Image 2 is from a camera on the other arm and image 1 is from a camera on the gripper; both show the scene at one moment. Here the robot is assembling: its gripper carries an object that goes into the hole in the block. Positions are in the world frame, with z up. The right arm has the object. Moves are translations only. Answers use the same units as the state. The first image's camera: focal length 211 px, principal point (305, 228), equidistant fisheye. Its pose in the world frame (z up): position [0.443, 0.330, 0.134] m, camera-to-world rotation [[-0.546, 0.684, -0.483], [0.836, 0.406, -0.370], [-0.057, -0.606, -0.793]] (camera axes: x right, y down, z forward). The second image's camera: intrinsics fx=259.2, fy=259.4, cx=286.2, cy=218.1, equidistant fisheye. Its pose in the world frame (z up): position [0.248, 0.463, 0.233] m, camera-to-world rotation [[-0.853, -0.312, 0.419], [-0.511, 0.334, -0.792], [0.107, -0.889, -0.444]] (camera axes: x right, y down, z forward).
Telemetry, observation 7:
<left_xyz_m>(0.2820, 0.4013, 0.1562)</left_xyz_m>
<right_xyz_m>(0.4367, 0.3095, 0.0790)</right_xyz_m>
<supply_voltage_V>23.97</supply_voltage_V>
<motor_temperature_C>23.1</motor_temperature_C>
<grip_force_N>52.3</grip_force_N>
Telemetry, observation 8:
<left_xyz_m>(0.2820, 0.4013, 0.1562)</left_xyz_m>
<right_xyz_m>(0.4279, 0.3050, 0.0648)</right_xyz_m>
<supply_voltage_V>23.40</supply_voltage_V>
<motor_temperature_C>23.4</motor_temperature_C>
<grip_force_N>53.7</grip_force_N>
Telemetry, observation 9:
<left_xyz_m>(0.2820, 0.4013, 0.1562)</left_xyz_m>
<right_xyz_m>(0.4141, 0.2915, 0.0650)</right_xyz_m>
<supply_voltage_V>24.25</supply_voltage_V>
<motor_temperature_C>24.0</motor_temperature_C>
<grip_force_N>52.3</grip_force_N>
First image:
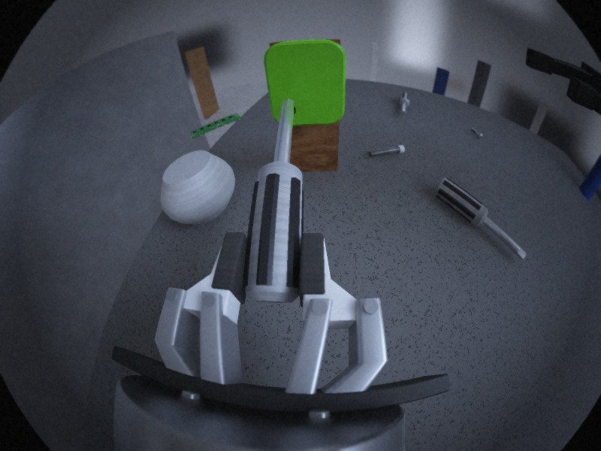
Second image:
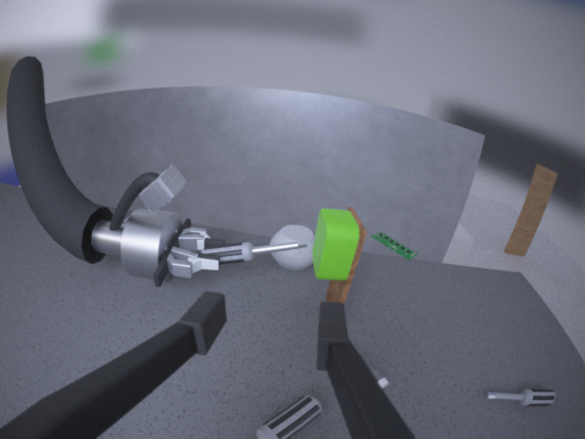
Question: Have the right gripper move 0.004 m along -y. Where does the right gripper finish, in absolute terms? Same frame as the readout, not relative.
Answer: (0.4141, 0.2875, 0.0650)
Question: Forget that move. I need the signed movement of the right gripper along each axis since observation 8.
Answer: (-0.0138, -0.0135, 0.0002)
